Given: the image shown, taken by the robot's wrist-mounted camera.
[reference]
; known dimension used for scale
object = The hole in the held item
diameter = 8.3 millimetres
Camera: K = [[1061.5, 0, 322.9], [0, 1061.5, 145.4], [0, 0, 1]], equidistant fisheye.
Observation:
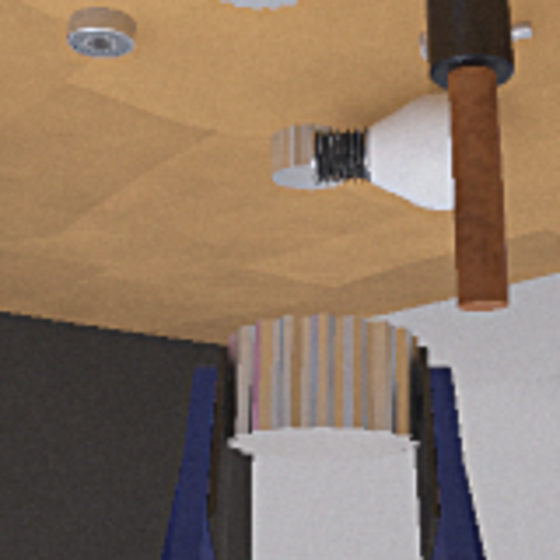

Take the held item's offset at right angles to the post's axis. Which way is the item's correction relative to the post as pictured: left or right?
Right
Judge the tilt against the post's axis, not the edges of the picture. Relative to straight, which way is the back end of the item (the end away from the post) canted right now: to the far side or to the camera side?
Camera side
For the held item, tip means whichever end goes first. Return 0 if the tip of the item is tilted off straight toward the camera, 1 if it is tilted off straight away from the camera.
1
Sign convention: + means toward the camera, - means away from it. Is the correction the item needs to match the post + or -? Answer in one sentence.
The correction is -.
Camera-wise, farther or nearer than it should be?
Nearer
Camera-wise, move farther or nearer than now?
Farther
